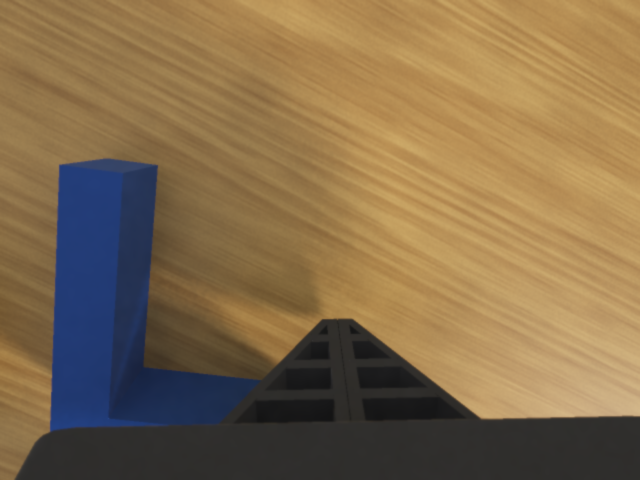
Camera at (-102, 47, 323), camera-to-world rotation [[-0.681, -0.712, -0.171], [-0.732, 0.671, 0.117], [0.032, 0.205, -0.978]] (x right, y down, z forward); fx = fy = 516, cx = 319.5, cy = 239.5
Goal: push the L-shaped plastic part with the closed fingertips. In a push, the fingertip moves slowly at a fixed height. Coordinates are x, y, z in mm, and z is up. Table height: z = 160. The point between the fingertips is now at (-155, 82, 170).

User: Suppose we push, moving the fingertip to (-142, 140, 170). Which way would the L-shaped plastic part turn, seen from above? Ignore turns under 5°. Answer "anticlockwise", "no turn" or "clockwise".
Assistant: clockwise
